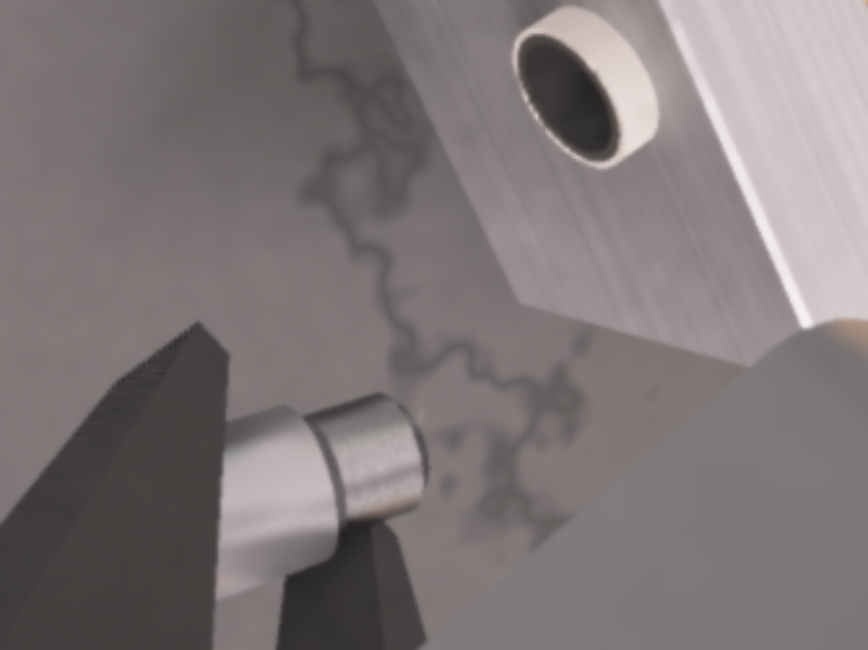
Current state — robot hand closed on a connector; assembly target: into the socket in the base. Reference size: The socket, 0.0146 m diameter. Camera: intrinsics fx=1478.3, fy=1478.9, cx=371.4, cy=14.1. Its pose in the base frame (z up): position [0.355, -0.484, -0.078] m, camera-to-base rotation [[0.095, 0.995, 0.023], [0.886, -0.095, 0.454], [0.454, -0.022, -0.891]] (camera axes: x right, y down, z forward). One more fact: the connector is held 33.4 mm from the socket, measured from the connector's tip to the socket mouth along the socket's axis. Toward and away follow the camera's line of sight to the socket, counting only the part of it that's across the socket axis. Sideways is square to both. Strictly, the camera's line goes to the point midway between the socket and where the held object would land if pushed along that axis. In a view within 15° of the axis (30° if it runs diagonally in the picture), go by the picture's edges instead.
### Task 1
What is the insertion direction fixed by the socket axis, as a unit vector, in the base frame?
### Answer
[-0.38, 0.92, 0.00]
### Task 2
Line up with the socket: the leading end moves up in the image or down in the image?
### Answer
Up
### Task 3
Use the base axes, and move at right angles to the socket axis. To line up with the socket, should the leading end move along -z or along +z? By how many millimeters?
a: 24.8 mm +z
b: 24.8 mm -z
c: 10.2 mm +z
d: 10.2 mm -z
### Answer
c
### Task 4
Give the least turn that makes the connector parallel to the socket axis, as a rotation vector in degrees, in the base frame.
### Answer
[0, 0, 19]
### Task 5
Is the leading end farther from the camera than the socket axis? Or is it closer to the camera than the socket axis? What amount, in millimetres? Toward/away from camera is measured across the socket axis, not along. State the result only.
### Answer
Farther, 20.9 mm
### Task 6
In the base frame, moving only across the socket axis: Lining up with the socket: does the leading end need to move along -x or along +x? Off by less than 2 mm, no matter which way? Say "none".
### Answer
-x
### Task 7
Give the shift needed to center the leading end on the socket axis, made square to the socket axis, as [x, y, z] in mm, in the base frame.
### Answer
[-26.3, -10.9, 10.2]
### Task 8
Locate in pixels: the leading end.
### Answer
(408, 446)
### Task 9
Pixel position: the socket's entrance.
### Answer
(567, 98)
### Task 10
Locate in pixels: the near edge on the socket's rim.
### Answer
(590, 77)
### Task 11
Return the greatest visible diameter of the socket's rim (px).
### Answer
125 px
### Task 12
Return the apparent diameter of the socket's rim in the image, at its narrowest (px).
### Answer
60 px
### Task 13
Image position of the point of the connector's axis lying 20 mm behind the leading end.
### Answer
(253, 498)
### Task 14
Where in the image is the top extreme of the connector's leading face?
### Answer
(394, 406)
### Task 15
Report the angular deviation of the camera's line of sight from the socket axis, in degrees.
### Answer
61°
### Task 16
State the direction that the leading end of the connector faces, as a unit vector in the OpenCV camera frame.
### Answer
[0.88, -0.16, 0.45]
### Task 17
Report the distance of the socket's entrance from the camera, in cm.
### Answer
17.5 cm
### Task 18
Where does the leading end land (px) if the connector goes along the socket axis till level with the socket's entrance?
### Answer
(611, 291)
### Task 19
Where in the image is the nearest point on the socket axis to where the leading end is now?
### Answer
(341, 251)
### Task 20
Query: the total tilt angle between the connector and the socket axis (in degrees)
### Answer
19°
